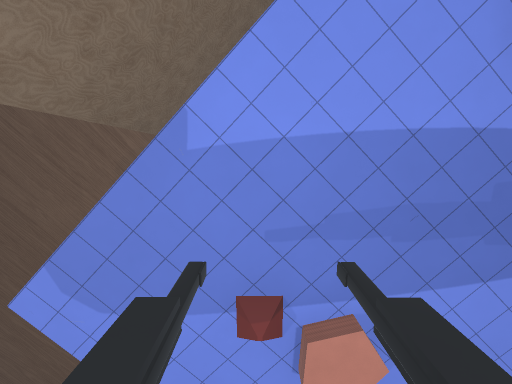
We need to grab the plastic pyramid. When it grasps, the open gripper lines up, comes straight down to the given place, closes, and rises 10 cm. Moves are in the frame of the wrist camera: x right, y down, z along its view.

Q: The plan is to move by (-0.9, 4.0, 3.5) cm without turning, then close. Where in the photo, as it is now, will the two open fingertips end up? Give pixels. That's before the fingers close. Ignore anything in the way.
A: (205, 301) and (310, 301)

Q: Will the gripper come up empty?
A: Yes.

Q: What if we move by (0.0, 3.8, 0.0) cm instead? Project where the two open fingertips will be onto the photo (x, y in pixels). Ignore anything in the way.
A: (206, 325) and (336, 325)

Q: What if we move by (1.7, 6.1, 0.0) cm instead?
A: (231, 359) and (362, 359)

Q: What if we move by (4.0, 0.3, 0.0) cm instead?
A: (267, 272) and (397, 272)

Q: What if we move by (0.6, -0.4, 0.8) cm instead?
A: (217, 259) and (340, 259)

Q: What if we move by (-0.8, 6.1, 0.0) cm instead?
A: (194, 359) and (324, 360)

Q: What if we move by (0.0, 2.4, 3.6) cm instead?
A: (216, 281) and (321, 281)

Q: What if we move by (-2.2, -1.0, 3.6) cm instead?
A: (190, 240) and (294, 240)
